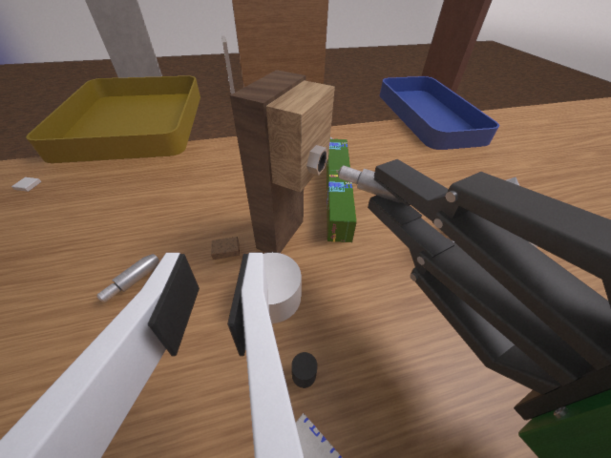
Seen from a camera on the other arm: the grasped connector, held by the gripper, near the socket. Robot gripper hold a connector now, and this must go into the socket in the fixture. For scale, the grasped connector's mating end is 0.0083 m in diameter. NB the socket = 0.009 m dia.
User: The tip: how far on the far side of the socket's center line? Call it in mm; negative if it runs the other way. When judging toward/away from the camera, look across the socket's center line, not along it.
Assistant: 1.4
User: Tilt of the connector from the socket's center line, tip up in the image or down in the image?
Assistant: Up
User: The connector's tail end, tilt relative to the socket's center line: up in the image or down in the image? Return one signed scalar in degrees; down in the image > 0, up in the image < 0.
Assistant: 2
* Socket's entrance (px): [322, 161]
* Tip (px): [339, 171]
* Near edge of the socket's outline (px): [320, 161]
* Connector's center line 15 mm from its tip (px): [362, 179]
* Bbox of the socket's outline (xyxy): [319, 154, 325, 168]
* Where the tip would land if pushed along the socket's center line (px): [321, 166]
